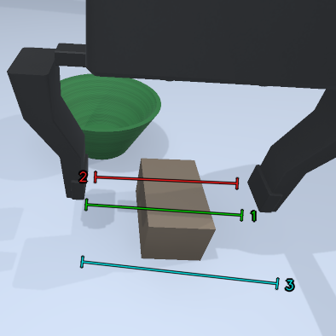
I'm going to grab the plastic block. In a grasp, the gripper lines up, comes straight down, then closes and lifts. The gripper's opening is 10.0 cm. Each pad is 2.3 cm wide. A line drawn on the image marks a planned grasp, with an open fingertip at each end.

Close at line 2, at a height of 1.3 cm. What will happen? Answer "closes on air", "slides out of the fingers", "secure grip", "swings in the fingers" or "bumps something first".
secure grip
